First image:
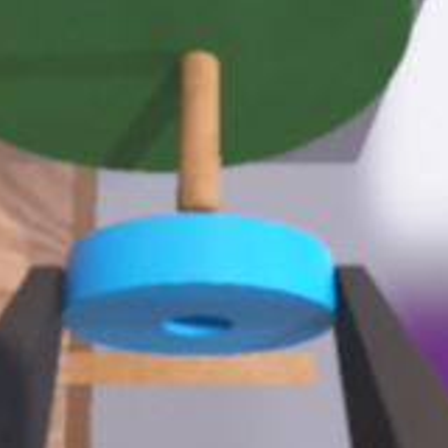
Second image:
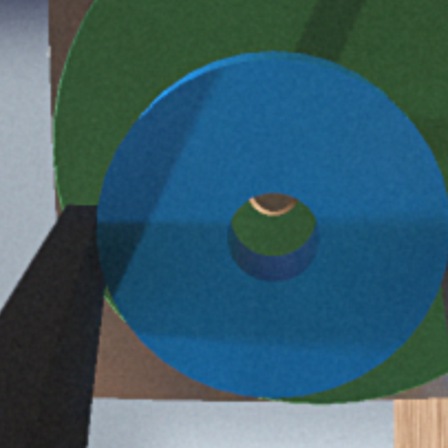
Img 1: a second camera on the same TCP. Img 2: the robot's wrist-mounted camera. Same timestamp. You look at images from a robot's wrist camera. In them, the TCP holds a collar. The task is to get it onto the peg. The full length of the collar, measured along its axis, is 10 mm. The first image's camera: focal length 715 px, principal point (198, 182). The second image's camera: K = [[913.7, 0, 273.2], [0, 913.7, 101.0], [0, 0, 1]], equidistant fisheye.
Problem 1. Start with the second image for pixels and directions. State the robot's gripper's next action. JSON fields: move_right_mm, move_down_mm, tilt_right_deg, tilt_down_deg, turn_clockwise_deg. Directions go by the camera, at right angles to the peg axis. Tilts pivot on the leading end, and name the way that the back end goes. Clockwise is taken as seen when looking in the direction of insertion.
{"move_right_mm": 0.0, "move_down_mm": -0.8, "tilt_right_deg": 0, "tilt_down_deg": 0, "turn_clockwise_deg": 0}
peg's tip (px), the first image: (198, 213)
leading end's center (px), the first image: (198, 265)
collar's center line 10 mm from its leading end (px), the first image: (198, 322)
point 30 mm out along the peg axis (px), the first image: (198, 385)
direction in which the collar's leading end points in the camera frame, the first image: [0.00, -0.90, 0.44]
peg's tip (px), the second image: (273, 191)
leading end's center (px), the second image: (273, 215)
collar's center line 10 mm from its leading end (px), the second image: (273, 237)
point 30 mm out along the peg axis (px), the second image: (273, 255)
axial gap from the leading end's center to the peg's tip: 10 mm
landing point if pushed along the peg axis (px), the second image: (273, 197)
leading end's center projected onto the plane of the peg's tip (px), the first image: (198, 211)

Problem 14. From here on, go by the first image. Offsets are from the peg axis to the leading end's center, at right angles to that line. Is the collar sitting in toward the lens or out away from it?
in

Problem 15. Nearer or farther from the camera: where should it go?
farther
